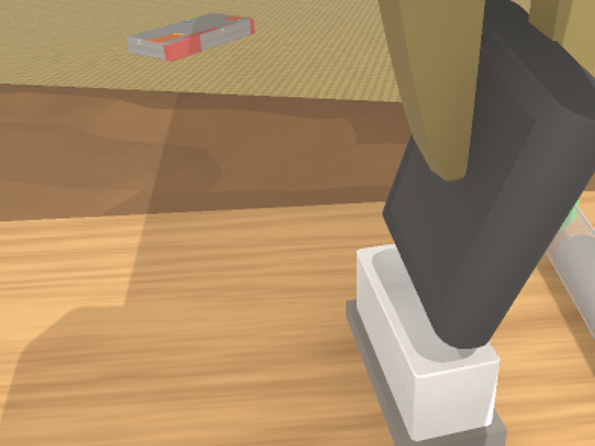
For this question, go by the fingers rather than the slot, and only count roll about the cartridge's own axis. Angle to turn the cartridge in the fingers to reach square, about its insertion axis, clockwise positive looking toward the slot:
-9.7°
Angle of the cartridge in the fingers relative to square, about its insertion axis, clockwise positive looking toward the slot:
+9.7°
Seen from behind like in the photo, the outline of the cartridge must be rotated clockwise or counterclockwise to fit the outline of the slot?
clockwise
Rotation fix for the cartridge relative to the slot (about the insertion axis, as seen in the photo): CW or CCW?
CW
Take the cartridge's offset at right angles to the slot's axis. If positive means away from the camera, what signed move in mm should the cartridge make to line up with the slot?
+6.3 mm
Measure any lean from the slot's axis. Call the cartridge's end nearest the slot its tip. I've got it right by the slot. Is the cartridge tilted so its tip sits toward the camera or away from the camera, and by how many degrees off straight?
Tip away from the camera, 9.6°
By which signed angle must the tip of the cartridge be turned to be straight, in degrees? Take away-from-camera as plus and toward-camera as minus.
-9.6°
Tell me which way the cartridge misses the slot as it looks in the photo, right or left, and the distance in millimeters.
Right, 2.6 millimeters
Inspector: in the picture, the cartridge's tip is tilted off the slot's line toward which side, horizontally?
Left
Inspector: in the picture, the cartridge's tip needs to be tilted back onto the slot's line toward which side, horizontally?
Right
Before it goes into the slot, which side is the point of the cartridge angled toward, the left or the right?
It's angled toward the left.
